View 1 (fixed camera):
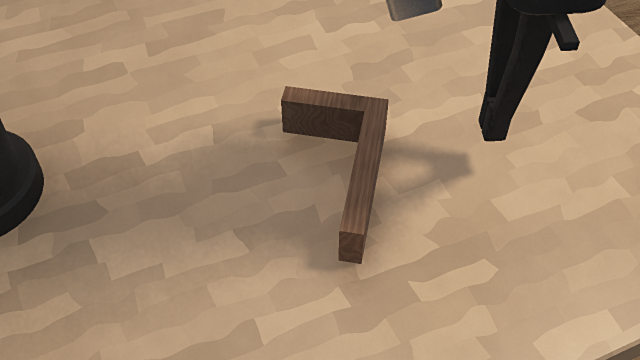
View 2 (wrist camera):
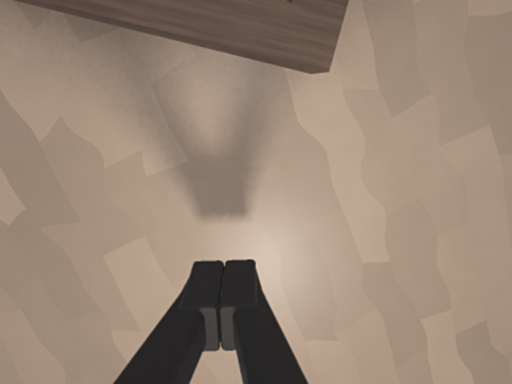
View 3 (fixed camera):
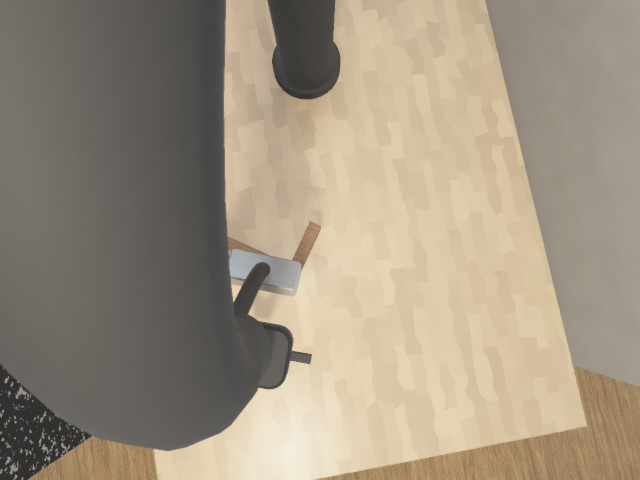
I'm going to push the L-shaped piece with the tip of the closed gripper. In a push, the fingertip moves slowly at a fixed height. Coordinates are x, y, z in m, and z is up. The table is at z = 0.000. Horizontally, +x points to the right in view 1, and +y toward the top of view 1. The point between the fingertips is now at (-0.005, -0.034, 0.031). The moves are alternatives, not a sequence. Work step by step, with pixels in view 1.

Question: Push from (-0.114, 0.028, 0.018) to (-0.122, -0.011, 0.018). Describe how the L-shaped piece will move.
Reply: Center of mass: (350, 154)
Path: (328, 80) to (317, 118)
Looking along the push, its line passes 0.028 m right of the center of mass.
Pushing on the right turns it counterclockwise.
Answer: It slides, and turns counterclockwise by about 15° (seen from above).

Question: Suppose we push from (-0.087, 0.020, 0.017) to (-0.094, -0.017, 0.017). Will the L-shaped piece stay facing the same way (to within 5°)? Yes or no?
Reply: Center of mass: (350, 154)
Path: (364, 89) to (357, 125)
The line of the push goes through the center of mass.
That leaves almost no lever to turn it.
Answer: Yes

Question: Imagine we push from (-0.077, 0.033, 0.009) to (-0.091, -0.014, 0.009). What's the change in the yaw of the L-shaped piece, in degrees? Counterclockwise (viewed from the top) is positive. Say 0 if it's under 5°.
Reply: Center of mass: (350, 154)
Path: (377, 85) to (361, 131)
The line of the push goes through the center of mass.
That leaves almost no lever to turn it.
Answer: 0
